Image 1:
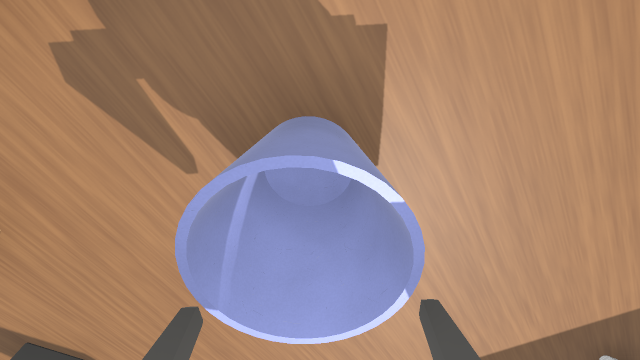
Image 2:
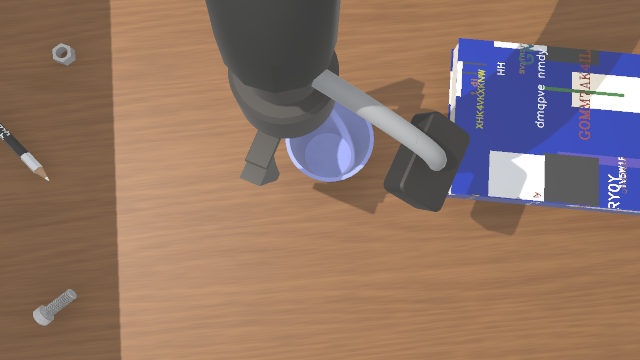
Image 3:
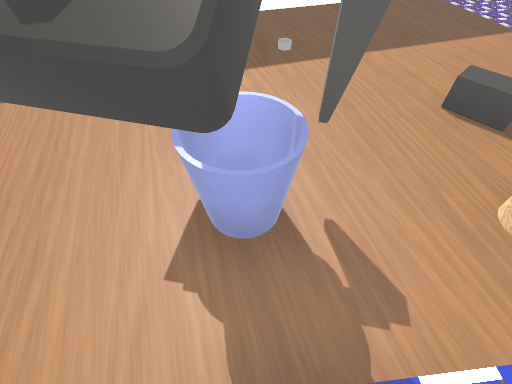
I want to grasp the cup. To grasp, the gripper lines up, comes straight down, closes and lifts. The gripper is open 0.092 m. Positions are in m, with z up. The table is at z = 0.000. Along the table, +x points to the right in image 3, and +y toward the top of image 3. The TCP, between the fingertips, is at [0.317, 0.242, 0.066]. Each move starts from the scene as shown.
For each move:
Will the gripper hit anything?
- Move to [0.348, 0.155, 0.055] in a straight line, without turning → Yes.
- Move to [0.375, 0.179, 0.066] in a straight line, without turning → Yes.
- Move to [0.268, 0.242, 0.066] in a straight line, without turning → Yes.
